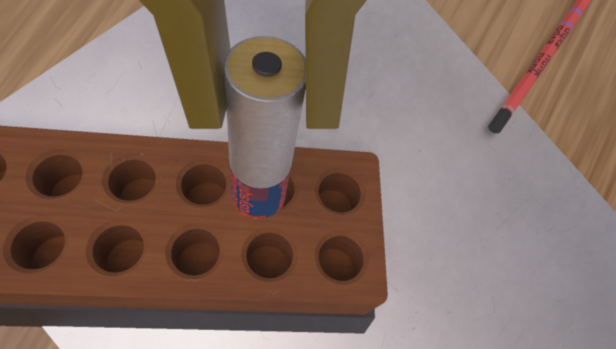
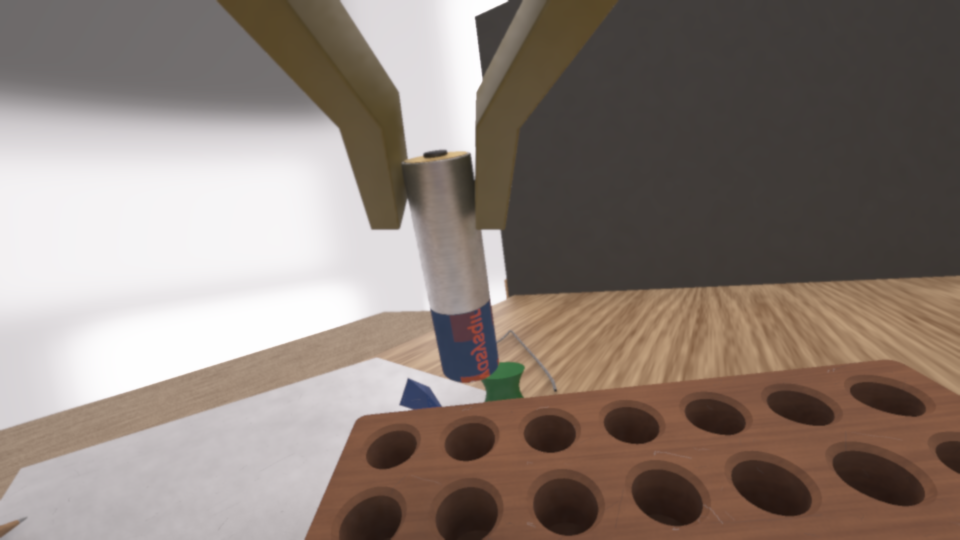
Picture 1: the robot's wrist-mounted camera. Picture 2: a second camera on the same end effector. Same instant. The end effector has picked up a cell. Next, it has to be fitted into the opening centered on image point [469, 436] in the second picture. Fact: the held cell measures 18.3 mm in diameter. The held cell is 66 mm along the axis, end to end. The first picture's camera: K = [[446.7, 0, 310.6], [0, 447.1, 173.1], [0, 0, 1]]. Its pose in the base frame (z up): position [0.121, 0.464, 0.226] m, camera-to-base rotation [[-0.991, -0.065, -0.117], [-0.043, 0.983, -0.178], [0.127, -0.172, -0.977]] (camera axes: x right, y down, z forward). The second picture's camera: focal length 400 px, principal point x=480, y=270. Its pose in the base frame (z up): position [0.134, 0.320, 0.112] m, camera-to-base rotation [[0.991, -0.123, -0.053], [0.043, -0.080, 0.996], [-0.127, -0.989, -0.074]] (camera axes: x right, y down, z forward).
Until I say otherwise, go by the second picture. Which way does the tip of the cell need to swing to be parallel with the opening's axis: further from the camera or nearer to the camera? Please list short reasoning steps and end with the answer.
If it were straight, the cell would be seen about 57° from end-on
It's seen about 55° from end-on
Its tail end leans 57 - 55 = 2° nearer to the camera, so its tip points further from the camera
So: nearer

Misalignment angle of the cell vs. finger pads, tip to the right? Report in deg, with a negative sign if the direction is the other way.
7

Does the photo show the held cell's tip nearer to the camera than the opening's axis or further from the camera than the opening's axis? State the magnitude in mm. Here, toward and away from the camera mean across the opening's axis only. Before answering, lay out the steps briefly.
The second picture: tip at x=470, y=365, opening at x=469, y=436
The first picture: tip at x=258, y=194, opening at x=270, y=253
Let g be the gap along the axis, d the offset away from the second picture's camera, and s the offset to the right in the second picture
s ≈ 4.8 mm
In the second picture it looks 20.6 mm out along the axis: 0.74 g + 0.67 d - 0.01 s = 20.6
In the first picture it looks 18.9 mm out along the axis: 0.27 g - 0.93 d - 0.27 s = 18.9
Solving: g = 37.7 mm, d = -10.8 mm
So: 10.8 mm nearer
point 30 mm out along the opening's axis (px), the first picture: x=274, y=230
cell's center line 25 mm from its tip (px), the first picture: x=260, y=158
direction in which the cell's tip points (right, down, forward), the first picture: [-0.13, 0.47, 0.88]
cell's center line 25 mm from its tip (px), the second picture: x=459, y=295
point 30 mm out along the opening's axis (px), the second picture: x=456, y=369
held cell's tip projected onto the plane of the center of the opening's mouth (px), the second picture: x=485, y=456
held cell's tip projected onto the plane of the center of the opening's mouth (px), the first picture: x=256, y=229

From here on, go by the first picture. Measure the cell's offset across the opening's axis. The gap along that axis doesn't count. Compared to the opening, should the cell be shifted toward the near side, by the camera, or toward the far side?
Toward the near side, 9.6 mm.

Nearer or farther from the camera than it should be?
farther

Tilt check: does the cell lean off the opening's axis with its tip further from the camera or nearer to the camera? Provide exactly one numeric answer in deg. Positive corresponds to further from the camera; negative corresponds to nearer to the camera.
-2

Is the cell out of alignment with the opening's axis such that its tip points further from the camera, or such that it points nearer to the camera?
nearer
